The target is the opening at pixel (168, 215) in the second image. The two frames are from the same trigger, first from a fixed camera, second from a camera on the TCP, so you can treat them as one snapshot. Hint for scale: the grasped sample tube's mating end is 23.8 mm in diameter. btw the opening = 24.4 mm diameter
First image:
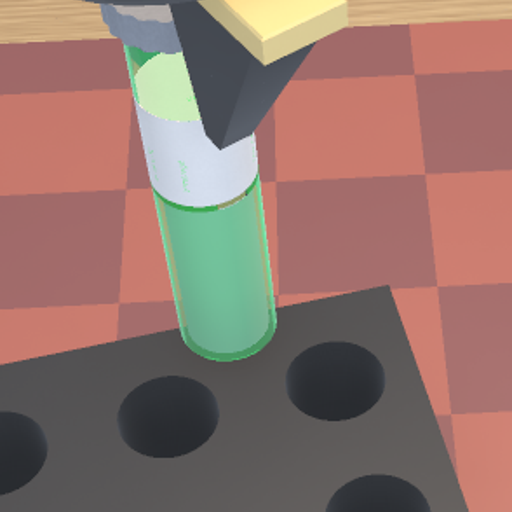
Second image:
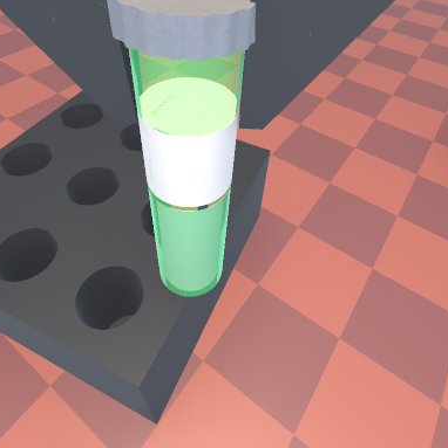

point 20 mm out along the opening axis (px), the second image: (164, 185)
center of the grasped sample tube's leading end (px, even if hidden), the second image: (191, 268)
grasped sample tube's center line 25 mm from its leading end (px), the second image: (190, 231)
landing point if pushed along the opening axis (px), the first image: (229, 331)
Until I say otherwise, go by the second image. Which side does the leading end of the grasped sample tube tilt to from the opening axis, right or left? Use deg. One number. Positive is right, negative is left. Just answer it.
-1.2
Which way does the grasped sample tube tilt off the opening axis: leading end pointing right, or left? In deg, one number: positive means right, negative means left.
-1.2
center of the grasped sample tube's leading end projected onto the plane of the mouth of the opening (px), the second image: (191, 270)
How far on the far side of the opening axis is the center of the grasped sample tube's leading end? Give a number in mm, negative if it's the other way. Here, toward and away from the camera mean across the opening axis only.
-28
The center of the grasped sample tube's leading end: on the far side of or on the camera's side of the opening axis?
camera's side
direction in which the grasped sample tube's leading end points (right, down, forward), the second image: [-0.06, 0.70, 0.71]
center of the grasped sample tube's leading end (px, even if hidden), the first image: (229, 326)
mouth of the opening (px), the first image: (168, 416)
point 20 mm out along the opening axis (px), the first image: (156, 363)
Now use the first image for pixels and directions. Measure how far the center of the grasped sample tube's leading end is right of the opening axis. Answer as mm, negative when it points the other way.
+18
